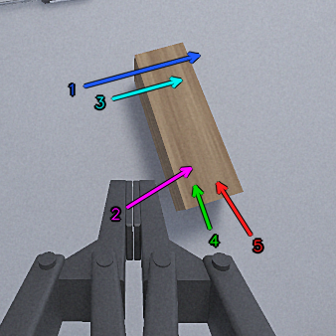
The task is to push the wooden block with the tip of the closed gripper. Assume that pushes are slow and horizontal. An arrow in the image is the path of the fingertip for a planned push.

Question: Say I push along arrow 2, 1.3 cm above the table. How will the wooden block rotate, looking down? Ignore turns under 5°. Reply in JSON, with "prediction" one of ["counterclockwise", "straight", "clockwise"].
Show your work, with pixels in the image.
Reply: The push goes from (127, 207) to (190, 168).
In the image, it goes mostly right.
The center of mass is at (179, 126). Projected to the push's height, it's at (176, 131).
The push's line passes below the center of mass.
Pushing right, below the center of mass, turns it counterclockwise.
Answer: {"prediction": "counterclockwise"}
